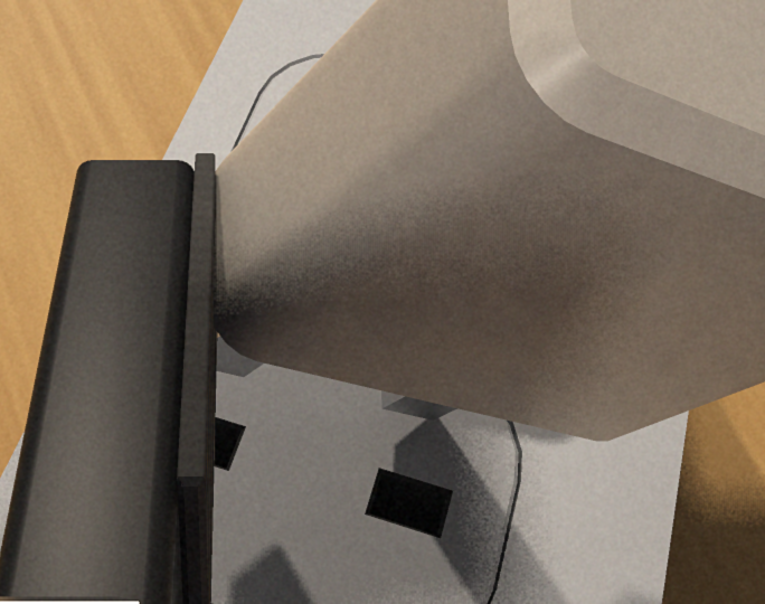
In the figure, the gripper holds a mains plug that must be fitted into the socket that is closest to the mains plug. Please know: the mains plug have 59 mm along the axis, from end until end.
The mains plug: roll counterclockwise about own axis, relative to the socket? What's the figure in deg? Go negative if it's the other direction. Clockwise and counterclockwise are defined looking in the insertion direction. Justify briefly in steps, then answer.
Across its tip, its midline runs from (312, 394) to (312, 357)
Matched to the socket, that would run from (306, 392) to (318, 359)
So it's rolled about 19° counterclockwise
Answer: 19
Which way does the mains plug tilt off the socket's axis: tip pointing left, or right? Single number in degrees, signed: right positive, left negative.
-27
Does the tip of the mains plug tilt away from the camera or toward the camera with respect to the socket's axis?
Away
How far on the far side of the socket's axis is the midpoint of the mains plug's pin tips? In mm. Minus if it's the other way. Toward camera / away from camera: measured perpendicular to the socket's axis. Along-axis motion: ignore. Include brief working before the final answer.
Tip at (312, 376), socket at (304, 469)
Gap along the axis ≈ 7.4 mm
Pushed straight in, it lands at (307, 412)
Its miss has a component of 56.6 px away from the camera
Scale that way ≈ 8.6 px/mm
Offset = 56.6 / 8.6 = 6.6 mm
Answer: 6.6
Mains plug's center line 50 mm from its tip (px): (702, 133)
